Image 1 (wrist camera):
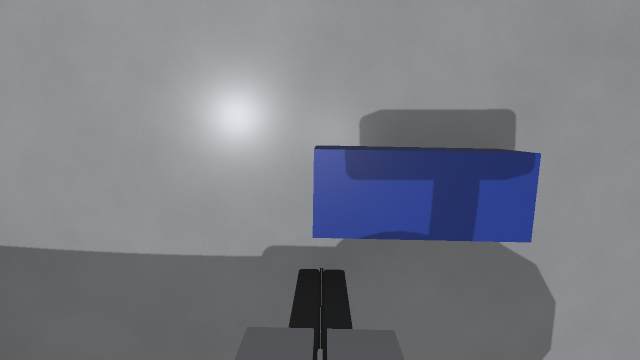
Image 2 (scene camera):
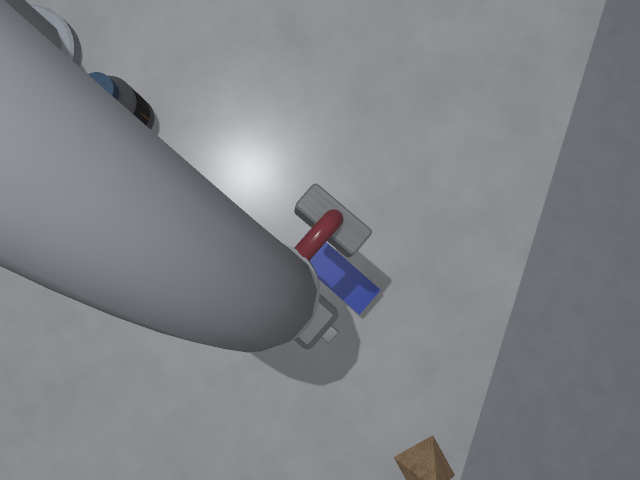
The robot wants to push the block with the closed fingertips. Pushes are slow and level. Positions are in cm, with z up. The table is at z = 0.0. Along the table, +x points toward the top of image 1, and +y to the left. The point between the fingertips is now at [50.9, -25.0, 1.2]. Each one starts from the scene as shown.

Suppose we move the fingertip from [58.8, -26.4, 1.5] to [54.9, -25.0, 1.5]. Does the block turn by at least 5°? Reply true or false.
true

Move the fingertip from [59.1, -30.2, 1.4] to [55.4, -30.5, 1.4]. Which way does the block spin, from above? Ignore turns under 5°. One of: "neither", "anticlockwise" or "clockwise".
clockwise

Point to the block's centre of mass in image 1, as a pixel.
[413, 189]

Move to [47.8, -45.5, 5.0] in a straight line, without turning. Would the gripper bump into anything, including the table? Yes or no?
No

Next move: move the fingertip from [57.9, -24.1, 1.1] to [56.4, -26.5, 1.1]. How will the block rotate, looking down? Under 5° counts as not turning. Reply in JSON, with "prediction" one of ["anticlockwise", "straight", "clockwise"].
{"prediction": "anticlockwise"}

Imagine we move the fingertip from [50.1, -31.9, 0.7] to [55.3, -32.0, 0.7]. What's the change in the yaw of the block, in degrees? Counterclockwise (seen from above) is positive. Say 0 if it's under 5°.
28

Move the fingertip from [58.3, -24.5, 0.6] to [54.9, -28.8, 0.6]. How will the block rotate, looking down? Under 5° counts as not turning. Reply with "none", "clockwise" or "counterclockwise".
counterclockwise

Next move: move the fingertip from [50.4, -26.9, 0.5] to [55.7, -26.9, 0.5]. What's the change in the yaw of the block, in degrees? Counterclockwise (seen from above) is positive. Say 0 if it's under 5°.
-34

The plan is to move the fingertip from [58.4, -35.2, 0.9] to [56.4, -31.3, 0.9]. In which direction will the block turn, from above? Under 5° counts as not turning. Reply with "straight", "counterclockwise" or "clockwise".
clockwise

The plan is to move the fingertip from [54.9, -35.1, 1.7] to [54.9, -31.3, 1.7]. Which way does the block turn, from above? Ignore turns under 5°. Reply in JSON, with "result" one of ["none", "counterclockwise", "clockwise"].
{"result": "none"}

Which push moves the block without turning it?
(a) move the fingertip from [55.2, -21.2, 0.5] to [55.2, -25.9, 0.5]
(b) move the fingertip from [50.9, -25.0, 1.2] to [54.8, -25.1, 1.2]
(a)

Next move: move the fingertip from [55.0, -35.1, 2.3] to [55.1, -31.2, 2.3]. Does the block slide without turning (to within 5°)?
Yes

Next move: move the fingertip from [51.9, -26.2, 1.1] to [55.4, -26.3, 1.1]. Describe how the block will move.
It slides, and turns clockwise by about 30° (seen from above).

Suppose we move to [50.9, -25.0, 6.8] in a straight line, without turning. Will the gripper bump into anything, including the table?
No

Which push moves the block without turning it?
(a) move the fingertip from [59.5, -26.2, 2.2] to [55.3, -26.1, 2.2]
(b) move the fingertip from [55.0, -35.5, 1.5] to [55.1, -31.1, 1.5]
(b)
